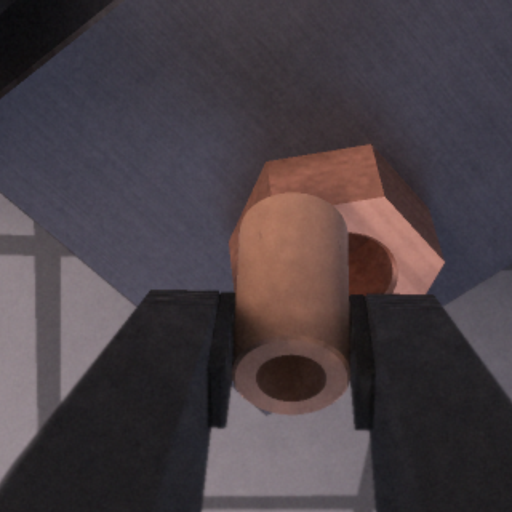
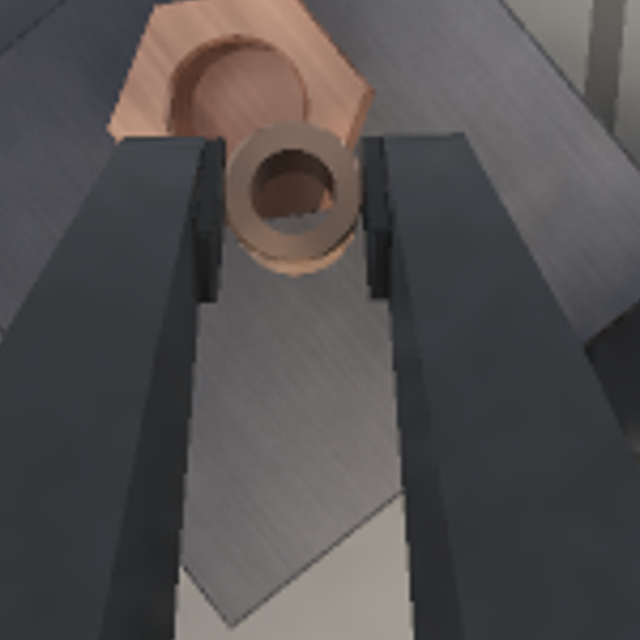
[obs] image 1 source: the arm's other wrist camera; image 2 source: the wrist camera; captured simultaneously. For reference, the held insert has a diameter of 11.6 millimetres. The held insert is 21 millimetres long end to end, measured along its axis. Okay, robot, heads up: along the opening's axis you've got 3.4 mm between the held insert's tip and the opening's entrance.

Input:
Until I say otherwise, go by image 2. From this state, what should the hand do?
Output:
Tilt the held insert's rear end 6° left and 5° toward the bottom of the picture, pivoting on its tip. Move the held insert 6 mm left and 9 mm toward the top of the picture. Then push it straight in.

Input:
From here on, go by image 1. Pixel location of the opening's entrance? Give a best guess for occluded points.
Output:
x=339, y=279

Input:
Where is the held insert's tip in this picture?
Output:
x=293, y=234

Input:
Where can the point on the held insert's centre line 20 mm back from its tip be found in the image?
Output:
x=291, y=373

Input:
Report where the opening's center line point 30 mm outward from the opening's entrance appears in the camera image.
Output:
x=378, y=472

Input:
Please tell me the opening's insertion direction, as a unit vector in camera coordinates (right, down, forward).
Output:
[-0.12, -0.69, 0.72]

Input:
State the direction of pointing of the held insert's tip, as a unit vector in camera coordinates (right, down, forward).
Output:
[0.00, -0.75, 0.66]

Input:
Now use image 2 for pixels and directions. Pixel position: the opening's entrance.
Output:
x=236, y=108

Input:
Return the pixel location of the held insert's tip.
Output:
x=294, y=210

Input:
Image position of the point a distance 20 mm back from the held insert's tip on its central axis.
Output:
x=292, y=192

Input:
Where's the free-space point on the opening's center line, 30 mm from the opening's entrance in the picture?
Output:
x=178, y=95

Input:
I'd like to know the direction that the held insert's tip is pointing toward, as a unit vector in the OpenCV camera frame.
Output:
[0.01, 0.11, 0.99]

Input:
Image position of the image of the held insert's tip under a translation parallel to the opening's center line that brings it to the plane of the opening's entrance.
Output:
x=299, y=209

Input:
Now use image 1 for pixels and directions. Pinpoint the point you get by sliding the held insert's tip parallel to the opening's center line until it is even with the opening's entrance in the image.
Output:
x=290, y=215

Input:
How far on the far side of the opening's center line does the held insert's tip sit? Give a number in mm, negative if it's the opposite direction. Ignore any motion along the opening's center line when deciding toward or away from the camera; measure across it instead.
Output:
-10

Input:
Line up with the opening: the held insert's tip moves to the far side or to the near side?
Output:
far side

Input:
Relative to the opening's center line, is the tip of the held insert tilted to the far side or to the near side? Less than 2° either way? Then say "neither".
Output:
near side
